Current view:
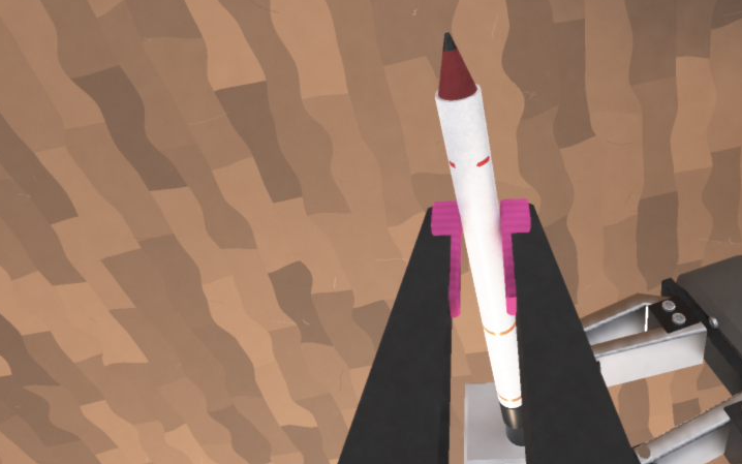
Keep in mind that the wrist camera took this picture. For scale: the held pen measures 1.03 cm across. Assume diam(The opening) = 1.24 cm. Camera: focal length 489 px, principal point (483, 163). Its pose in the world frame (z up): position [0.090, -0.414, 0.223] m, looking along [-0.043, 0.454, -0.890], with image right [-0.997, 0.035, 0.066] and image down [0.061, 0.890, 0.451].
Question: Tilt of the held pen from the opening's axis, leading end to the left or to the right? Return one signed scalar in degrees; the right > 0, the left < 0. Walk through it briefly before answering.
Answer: Leading end at (516, 416)
50 mm back along its center line: (500, 327)
If it were straight, that would be at (517, 325)
The difference has a component of 17.3 px to the left
At about 3.22 px/mm, that's 17.3 / 3.22 = 5.4 mm
Its tail end leans asin(5.4 / 50) = 6° that way, so its leading end points to the right
Answer: 6
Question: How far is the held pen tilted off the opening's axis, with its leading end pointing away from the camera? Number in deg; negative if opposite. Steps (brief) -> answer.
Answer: Leading end at (516, 416)
50 mm back along its center line: (500, 327)
If it were straight, that would be at (517, 325)
The difference has a component of 1.8 px nearer to the camera
At about 2.64 px/mm, that's 1.8 / 2.64 = 0.7 mm
Its tail end leans asin(0.7 / 50) = 1° that way, so its leading end points further from the camera
Answer: 1
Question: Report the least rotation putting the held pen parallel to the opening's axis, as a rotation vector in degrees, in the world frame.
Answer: [0, -1, -6]
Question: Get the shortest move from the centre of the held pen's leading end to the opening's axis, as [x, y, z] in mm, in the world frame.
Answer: [-1.8, 0.1, 1.3]
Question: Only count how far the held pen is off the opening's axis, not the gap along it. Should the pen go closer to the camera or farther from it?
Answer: Closer
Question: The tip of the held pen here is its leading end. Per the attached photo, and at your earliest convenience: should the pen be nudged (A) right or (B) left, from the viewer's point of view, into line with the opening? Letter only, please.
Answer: A
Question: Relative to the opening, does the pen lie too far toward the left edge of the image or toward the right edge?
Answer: It lies too far toward the left edge.
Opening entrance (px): (521, 429)
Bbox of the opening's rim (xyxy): [505, 413, 538, 446]
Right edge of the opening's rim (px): (538, 430)
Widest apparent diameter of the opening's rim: 34 px
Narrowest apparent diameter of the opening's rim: 32 px
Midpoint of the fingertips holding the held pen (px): (480, 209)
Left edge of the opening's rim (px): (505, 428)
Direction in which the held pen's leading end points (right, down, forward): [0.14, 0.83, 0.54]
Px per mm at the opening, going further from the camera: 2.7
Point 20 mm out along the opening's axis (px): (522, 397)
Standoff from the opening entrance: 6.5 mm
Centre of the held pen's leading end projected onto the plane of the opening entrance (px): (516, 426)
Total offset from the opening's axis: 2.3 mm
